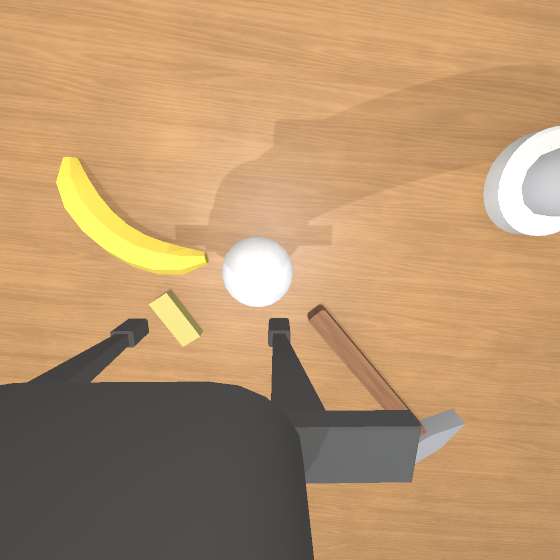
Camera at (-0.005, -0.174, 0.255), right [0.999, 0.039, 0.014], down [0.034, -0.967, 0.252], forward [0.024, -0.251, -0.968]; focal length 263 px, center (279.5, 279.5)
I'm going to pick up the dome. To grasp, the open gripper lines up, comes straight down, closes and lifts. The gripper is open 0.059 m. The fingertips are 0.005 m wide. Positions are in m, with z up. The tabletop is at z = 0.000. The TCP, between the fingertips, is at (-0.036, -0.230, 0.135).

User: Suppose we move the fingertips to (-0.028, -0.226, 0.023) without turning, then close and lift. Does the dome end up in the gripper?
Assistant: No
